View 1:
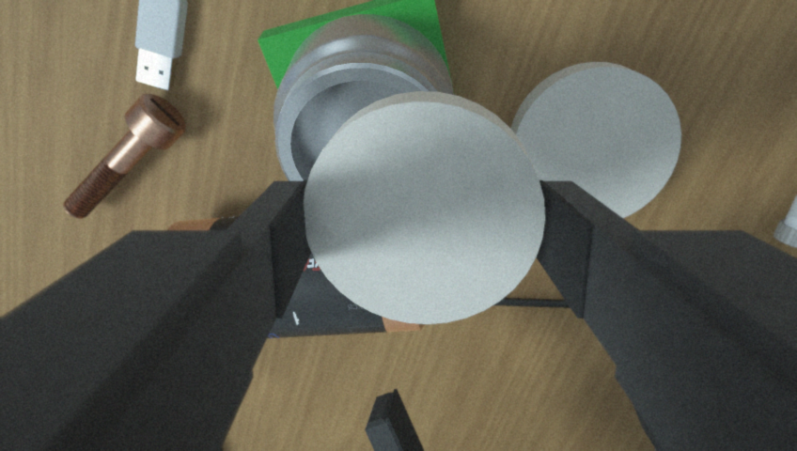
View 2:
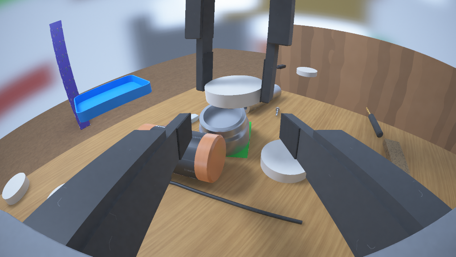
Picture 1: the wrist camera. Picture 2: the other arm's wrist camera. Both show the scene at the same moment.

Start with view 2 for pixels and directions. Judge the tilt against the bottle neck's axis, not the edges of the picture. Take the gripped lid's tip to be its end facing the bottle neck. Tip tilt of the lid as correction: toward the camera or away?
As correction, the tip should be tilted 13° away from the camera.

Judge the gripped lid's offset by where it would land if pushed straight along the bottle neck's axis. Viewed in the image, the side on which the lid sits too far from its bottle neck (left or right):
Right

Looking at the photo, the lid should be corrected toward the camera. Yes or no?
No

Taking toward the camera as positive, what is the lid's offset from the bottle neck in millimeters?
8 mm
